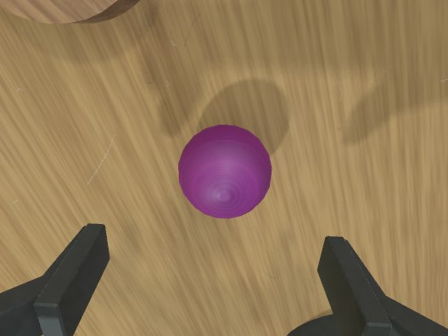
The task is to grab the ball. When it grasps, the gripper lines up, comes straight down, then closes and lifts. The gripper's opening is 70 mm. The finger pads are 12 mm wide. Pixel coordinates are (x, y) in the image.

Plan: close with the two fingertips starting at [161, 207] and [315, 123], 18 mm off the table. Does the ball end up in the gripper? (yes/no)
yes
